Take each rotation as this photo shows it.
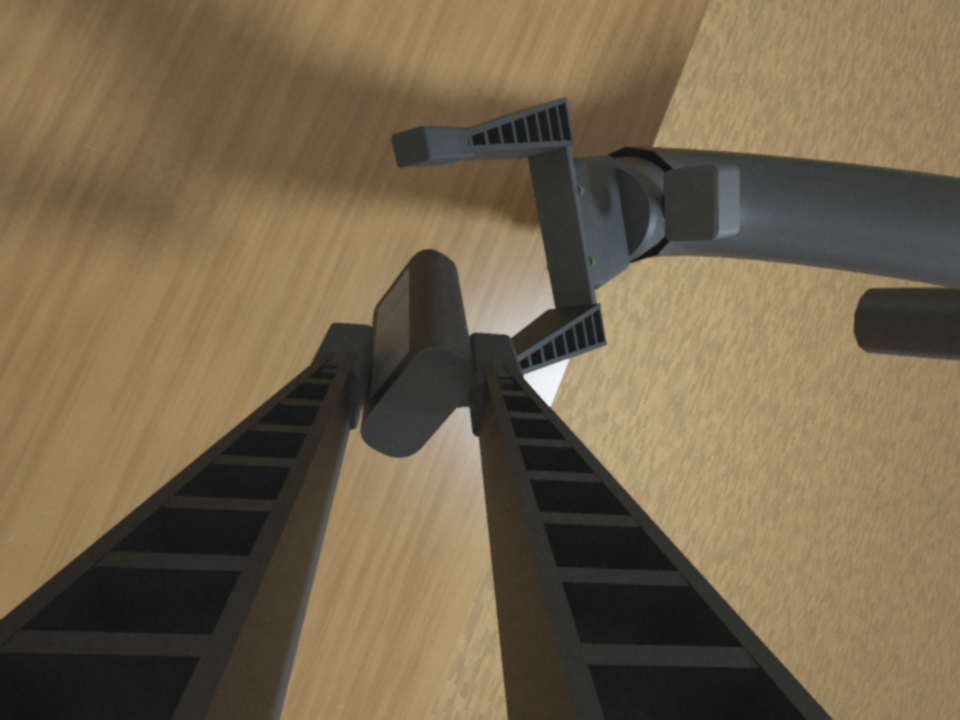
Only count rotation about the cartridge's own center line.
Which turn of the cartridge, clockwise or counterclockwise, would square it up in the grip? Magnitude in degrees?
32° counterclockwise
